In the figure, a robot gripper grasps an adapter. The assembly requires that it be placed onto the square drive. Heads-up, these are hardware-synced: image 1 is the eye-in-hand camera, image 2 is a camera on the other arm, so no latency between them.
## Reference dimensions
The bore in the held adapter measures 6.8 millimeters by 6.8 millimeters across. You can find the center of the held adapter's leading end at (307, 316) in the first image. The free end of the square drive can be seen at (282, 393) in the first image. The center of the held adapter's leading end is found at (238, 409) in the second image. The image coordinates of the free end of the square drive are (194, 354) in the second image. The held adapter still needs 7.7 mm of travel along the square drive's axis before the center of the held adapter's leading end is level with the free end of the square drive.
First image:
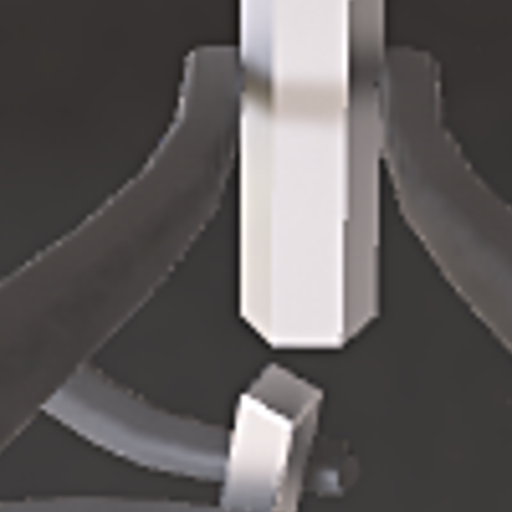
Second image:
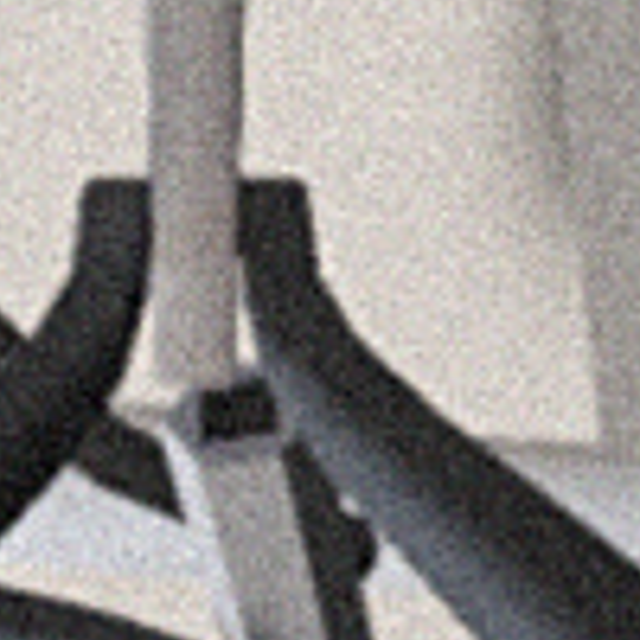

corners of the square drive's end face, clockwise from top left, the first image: (274, 363), (318, 390), (290, 423), (245, 396)
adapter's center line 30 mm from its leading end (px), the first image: (311, 33)
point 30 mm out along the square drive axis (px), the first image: (328, 174)
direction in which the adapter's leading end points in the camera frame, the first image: [-0.01, 0.95, 0.32]
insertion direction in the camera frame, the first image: [-0.13, 0.80, 0.59]
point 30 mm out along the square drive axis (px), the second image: (194, 529)
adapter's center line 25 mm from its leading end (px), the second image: (290, 611)
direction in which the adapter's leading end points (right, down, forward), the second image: [-0.19, -0.81, -0.56]
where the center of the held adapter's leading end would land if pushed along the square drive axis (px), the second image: (240, 360)
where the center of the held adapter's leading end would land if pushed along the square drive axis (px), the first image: (296, 368)

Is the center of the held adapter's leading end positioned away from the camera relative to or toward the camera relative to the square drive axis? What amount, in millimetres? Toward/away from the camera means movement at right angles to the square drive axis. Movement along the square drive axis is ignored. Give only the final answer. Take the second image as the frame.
toward, 0.5 mm

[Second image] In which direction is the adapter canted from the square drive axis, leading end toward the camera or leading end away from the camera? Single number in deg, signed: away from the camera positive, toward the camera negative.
16

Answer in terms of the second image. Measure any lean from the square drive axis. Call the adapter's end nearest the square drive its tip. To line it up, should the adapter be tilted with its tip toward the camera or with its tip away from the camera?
Tilt it 16° with its tip toward the camera.

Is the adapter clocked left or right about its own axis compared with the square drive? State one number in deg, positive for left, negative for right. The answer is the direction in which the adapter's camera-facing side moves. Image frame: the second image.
-1

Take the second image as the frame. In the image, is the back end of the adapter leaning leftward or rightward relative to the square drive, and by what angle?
Rightward, 11°

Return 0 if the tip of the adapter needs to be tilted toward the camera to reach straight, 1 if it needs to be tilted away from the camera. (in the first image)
1

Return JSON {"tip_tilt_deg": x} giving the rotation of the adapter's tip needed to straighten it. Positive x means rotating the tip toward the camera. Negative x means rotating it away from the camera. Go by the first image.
{"tip_tilt_deg": -17}

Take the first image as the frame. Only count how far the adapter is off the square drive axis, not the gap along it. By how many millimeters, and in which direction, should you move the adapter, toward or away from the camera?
3.5 mm toward the camera

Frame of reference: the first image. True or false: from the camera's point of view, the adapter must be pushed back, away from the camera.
False
